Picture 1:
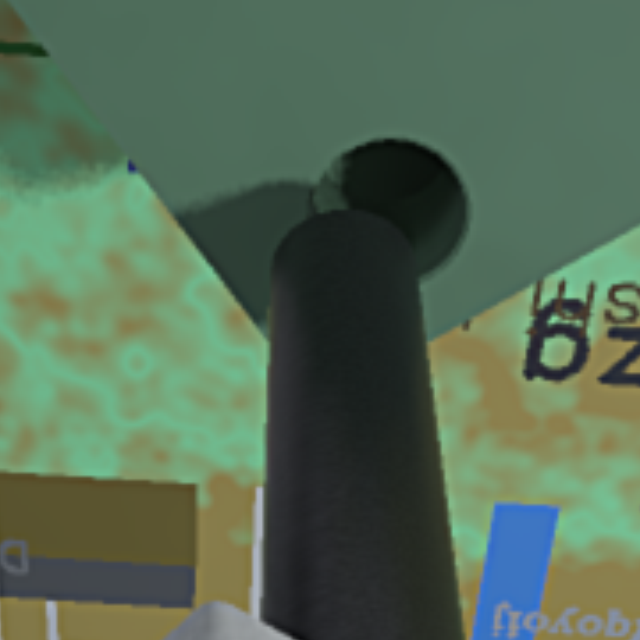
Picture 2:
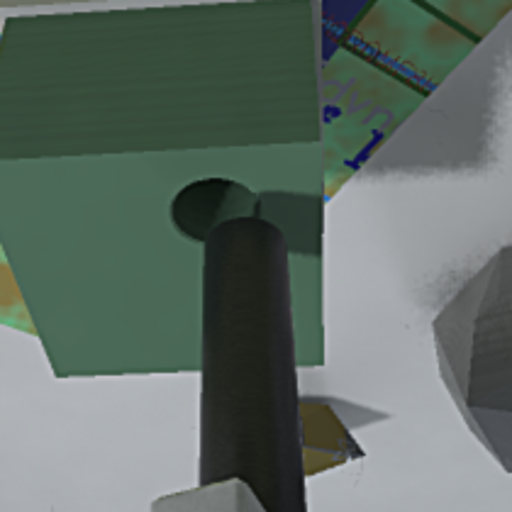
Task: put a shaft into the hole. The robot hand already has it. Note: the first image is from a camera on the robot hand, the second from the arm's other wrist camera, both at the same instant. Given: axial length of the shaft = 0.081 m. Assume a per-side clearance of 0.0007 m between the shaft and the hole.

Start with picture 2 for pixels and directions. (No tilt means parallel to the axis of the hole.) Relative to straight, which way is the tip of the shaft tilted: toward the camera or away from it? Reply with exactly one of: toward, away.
away

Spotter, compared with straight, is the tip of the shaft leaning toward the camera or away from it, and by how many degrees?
Away from the camera, 6°

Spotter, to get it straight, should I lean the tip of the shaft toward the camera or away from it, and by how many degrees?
Toward the camera, 6°

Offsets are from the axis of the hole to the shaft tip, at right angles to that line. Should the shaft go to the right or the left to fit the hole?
It should go to the left.

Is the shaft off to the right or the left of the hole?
It's off to the right.
